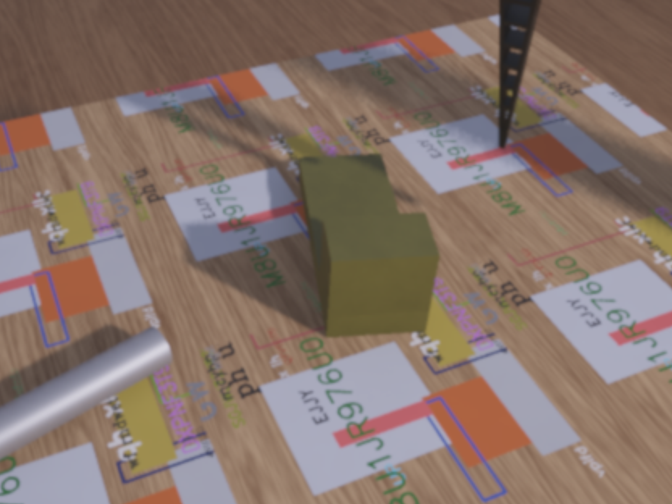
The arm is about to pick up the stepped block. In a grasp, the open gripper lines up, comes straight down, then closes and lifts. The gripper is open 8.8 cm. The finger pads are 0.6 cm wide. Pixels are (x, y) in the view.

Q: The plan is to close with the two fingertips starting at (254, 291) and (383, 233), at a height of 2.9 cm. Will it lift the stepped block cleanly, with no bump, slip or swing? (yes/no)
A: no
